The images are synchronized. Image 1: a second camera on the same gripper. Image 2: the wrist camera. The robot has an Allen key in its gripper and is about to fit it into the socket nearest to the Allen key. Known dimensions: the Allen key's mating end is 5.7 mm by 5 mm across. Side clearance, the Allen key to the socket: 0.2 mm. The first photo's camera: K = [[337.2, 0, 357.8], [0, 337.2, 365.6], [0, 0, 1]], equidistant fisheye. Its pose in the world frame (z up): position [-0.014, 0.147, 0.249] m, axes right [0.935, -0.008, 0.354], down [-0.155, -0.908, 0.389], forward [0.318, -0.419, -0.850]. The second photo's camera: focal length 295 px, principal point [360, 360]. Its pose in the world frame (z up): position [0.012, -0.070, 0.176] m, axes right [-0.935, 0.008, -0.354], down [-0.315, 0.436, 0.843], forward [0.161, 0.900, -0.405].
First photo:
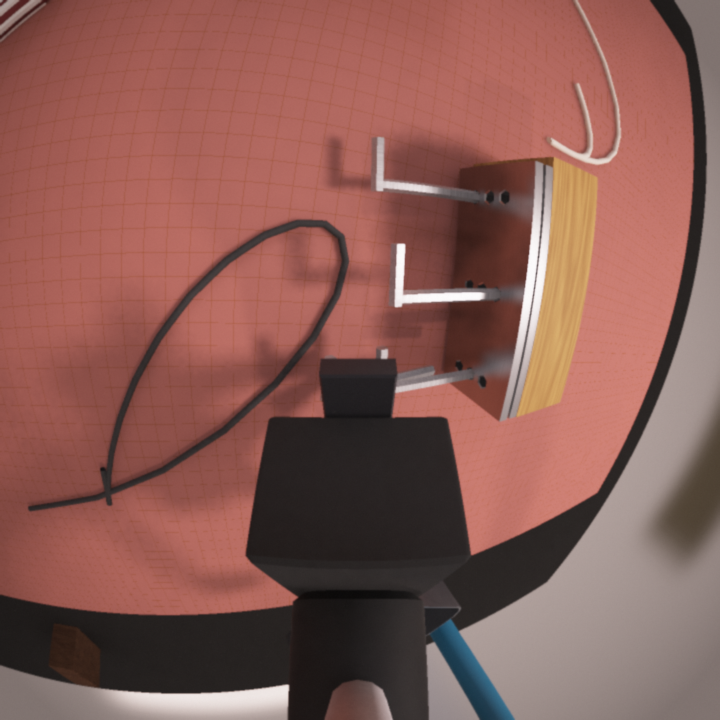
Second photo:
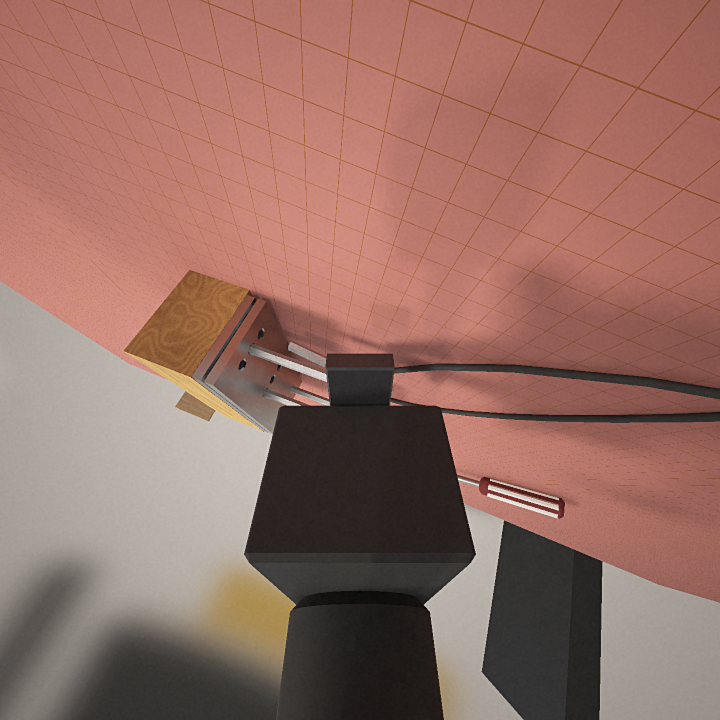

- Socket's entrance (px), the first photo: [459, 366]
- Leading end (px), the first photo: [432, 369]
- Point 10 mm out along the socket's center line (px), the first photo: [444, 368]
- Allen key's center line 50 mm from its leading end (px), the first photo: [344, 390]
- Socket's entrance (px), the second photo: [261, 334]
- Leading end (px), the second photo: [290, 345]
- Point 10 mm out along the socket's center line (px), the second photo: [277, 339]
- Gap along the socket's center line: 18 mm
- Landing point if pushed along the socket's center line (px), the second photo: [261, 335]
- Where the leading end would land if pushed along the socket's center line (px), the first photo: [459, 365]
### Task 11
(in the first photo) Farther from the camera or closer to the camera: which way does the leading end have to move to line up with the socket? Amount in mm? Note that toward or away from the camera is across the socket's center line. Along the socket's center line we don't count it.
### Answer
0 mm
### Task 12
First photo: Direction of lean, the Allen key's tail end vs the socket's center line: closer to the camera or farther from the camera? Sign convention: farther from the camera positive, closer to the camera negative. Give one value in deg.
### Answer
-5
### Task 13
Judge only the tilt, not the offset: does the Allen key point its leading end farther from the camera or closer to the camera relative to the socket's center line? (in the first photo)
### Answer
Farther
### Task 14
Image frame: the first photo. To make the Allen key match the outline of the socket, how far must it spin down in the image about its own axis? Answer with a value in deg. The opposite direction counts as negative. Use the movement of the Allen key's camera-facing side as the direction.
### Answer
-19
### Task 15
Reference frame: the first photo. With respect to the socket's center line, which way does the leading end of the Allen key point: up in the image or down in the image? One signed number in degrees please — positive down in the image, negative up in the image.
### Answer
-3
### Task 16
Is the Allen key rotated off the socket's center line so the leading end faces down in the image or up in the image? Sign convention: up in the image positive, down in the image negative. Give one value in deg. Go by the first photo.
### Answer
+3
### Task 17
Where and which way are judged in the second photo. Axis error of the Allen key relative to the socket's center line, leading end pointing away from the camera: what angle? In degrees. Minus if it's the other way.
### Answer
+3
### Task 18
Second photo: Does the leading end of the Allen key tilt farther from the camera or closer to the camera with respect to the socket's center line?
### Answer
Farther
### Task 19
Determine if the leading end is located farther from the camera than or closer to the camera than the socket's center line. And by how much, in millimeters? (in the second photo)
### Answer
Farther, 1 mm
